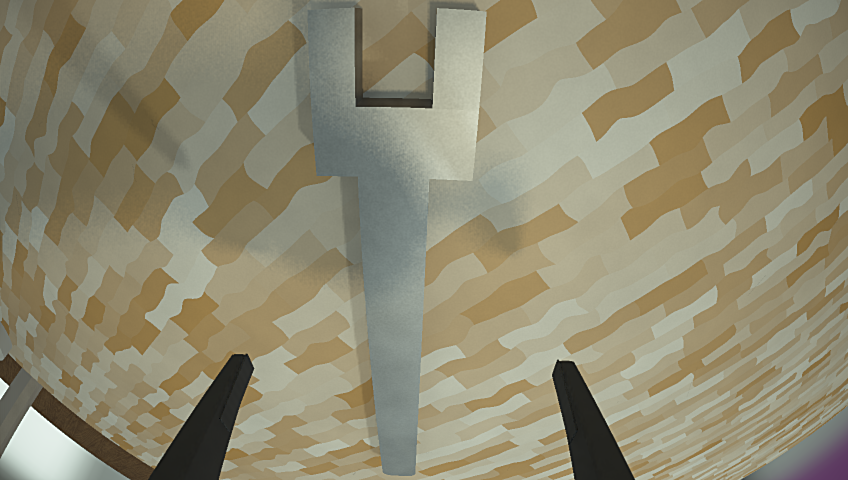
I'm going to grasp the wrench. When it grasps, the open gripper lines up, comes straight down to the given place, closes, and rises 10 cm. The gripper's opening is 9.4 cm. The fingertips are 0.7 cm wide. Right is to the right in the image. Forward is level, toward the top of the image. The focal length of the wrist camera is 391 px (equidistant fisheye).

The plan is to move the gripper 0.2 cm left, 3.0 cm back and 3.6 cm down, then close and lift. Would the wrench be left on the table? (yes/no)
yes

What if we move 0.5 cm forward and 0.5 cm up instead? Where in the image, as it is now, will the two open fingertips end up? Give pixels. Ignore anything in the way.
[241, 363] and [563, 370]

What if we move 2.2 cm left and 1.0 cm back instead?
[206, 372] and [479, 389]

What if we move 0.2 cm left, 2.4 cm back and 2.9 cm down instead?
[285, 346] and [519, 350]

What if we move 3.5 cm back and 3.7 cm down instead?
[301, 349] and [517, 352]

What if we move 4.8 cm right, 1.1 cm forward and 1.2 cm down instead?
[403, 316] and [680, 307]

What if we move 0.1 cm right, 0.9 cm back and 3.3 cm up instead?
[230, 464] and [569, 477]
